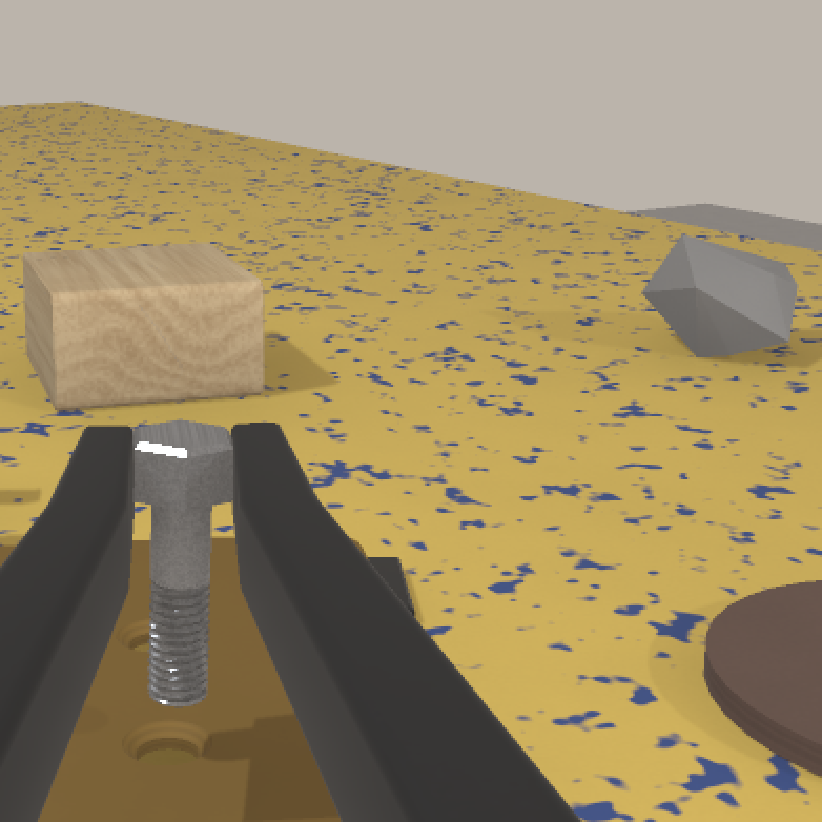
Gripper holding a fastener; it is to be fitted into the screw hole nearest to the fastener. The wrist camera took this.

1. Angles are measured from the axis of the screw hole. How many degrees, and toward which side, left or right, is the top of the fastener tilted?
2 degrees, right
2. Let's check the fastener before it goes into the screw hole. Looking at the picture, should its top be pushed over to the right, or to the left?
Left
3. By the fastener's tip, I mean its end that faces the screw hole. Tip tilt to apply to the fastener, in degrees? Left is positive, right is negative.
-2°
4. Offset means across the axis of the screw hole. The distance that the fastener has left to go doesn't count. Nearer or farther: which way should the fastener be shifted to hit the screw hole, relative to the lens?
Farther
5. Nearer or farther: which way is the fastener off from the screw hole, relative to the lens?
Nearer
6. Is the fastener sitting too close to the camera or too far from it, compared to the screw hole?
Too close
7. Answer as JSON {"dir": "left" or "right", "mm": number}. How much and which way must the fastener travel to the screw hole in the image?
{"dir": "left", "mm": 1.1}
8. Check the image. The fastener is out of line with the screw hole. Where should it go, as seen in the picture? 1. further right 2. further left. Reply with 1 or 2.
2
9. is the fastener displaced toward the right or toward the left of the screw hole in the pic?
toward the right
